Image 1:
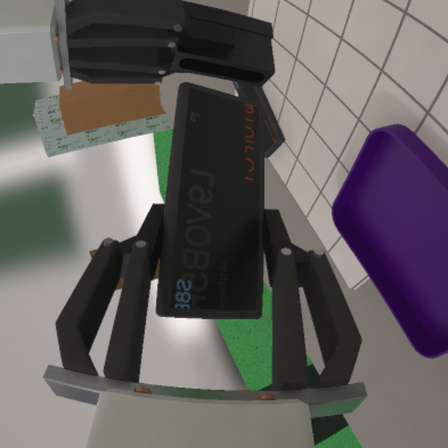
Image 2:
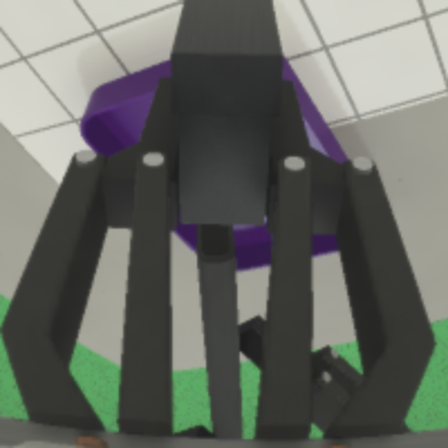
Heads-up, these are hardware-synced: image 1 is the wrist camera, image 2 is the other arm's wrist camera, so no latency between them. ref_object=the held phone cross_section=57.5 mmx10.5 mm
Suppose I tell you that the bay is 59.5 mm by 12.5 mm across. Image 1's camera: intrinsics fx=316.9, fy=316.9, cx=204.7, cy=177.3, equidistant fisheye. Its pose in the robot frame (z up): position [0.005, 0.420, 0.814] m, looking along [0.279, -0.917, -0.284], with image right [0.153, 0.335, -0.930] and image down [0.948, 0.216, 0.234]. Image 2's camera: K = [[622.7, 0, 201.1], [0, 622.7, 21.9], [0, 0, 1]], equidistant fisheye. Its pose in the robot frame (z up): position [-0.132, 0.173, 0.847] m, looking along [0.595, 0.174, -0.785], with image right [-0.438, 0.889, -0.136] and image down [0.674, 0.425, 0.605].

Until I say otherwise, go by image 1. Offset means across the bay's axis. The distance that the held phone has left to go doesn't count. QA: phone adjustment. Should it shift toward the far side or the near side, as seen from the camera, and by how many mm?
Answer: Near side, 2.5 mm
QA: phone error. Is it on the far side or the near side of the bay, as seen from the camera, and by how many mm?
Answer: Far side, 2.5 mm
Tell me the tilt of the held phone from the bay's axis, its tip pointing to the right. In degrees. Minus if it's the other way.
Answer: +2.8
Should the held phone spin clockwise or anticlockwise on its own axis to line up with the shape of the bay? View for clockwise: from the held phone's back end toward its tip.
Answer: anticlockwise
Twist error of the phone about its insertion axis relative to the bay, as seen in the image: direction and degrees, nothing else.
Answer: clockwise 3.1°
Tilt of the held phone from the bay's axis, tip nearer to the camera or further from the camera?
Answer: further
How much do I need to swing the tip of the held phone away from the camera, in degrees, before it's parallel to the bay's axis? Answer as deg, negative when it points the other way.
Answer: -5.7
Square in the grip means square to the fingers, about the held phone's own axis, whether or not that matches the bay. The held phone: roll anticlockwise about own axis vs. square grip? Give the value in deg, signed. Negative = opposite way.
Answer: -22.4
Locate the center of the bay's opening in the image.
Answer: (223, 70)
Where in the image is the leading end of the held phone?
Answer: (222, 95)
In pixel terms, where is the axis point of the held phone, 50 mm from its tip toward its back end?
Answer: (219, 167)
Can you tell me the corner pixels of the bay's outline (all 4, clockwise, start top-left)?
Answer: (181, 56), (267, 74), (259, 83), (177, 67)
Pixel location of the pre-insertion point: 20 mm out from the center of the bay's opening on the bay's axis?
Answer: (223, 96)
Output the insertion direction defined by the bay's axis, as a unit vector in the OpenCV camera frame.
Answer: [0.00, -0.96, 0.27]
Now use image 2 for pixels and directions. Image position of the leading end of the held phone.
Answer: (213, 202)
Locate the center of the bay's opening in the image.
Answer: (224, 153)
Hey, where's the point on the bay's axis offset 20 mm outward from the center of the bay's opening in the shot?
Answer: (222, 208)
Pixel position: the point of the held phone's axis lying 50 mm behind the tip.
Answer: (221, 323)
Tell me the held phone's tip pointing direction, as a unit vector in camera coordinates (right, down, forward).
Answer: [-0.06, -0.96, -0.26]
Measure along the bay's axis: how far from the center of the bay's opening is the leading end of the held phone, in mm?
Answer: 17.8 mm
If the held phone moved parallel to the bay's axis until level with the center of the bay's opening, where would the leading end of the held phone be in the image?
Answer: (214, 153)
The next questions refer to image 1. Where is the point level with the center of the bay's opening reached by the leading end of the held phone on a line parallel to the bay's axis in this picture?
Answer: (221, 72)
